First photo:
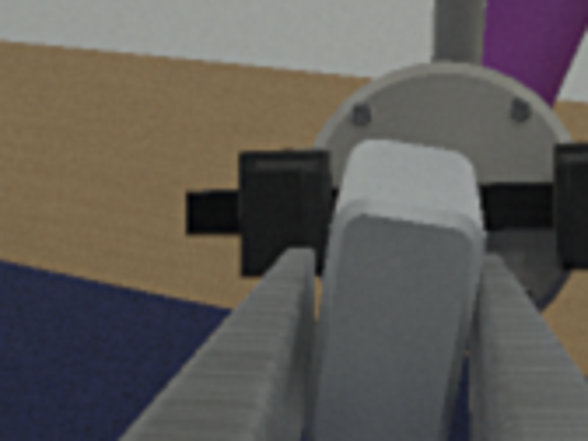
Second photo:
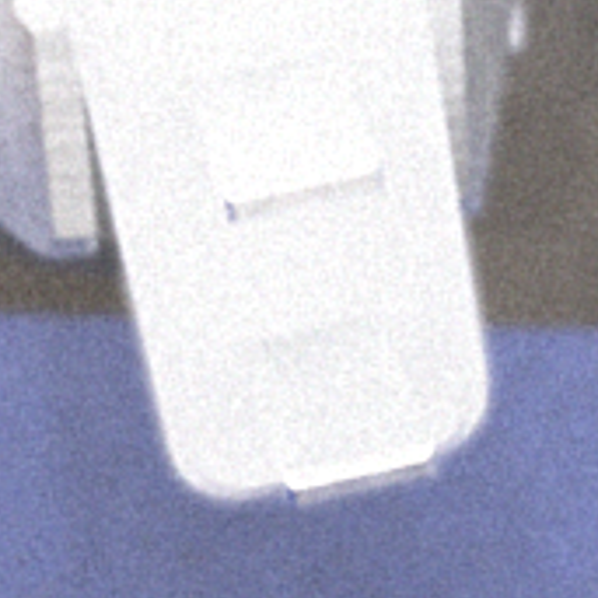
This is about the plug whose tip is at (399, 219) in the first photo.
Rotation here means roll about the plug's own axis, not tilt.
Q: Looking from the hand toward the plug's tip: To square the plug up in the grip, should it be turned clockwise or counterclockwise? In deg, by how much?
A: counterclockwise, 8°
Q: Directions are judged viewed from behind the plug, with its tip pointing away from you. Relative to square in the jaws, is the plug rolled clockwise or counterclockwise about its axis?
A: clockwise
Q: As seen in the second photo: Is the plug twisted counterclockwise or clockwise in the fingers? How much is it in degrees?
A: counterclockwise, 8°
